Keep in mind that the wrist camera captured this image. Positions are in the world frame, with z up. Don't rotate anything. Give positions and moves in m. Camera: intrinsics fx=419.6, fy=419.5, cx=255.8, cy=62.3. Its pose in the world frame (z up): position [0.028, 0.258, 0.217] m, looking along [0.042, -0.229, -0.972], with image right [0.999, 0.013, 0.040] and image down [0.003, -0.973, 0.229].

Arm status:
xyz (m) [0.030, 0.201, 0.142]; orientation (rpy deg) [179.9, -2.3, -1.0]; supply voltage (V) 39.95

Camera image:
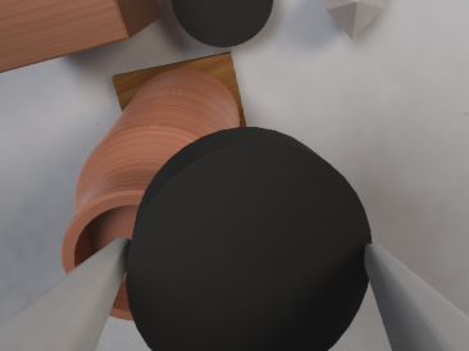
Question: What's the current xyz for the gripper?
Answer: [0.030, 0.201, 0.142]
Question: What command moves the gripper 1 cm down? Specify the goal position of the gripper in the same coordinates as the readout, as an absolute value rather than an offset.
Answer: [0.030, 0.201, 0.132]
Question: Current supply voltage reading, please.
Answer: 39.95 V
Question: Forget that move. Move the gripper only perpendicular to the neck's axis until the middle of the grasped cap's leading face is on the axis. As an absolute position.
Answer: [0.000, 0.179, 0.142]
